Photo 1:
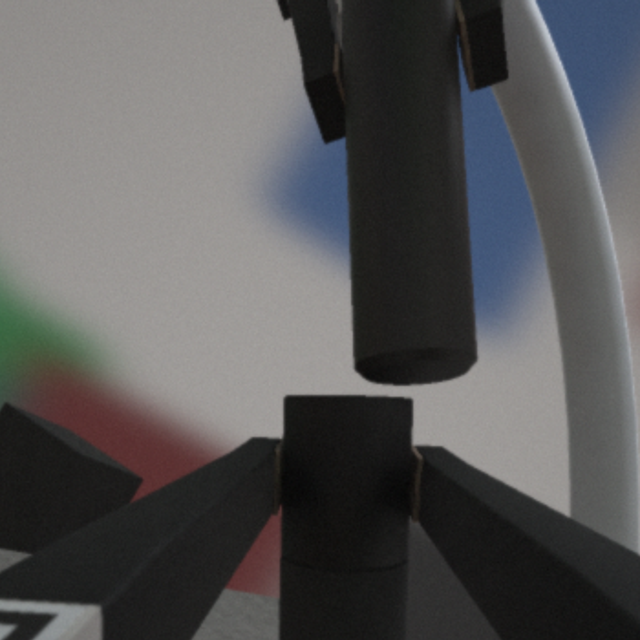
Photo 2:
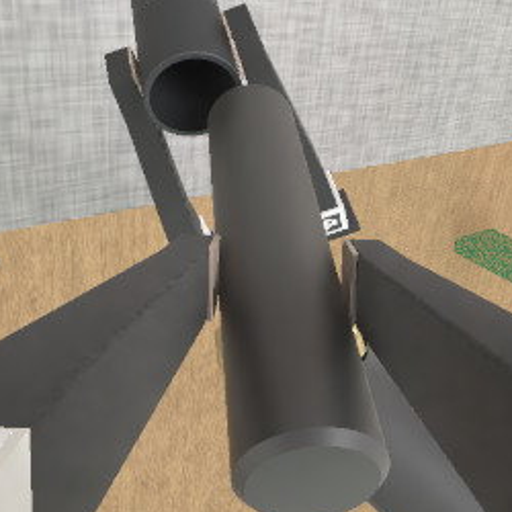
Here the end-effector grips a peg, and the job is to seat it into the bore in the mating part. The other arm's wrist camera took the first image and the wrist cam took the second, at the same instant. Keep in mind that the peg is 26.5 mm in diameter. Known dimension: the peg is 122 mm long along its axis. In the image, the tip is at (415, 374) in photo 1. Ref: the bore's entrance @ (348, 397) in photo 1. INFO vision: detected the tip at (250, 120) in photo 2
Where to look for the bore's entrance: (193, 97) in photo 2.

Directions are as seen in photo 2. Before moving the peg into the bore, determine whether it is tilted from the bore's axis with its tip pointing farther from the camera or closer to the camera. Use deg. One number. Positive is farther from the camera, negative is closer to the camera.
+9
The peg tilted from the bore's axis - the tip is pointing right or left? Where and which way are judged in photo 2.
right
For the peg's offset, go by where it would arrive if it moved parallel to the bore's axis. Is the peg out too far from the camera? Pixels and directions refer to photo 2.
Yes
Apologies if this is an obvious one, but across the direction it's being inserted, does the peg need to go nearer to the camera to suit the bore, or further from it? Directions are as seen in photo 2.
nearer
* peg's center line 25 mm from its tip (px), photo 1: (409, 264)
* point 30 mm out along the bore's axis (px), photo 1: (351, 270)
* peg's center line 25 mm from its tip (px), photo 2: (257, 164)
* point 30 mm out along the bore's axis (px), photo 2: (206, 160)
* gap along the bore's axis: 5 mm
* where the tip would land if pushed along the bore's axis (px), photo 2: (247, 110)
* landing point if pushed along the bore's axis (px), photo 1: (414, 397)
